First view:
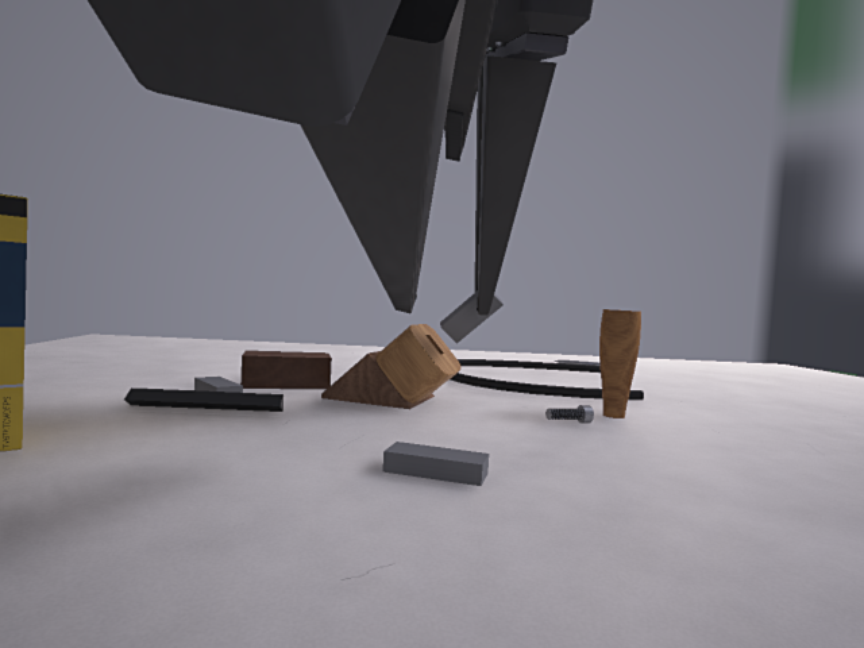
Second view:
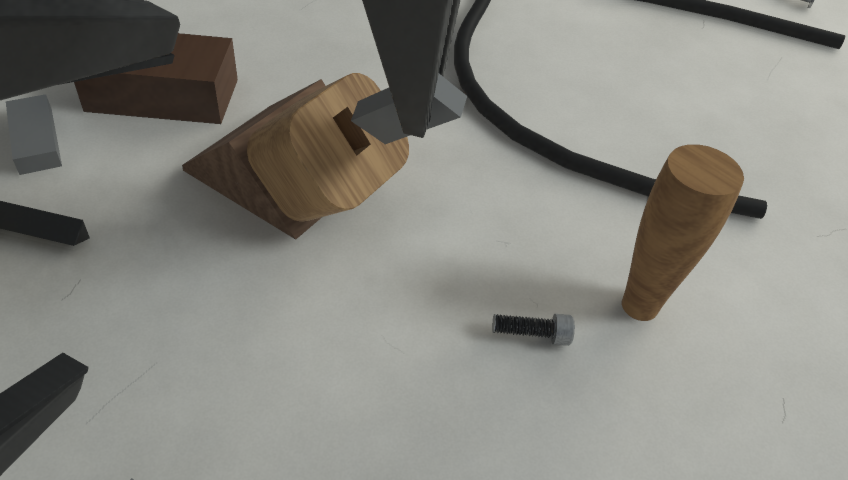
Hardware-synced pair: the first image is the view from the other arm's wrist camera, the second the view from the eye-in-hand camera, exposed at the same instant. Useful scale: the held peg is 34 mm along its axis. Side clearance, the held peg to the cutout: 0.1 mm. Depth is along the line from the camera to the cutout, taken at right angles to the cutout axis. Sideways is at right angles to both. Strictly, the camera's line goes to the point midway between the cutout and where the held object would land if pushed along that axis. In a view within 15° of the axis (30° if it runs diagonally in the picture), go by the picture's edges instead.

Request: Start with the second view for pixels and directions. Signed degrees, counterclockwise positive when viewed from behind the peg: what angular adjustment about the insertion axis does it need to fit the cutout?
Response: -28
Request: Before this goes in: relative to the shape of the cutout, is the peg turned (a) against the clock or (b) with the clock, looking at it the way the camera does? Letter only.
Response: a
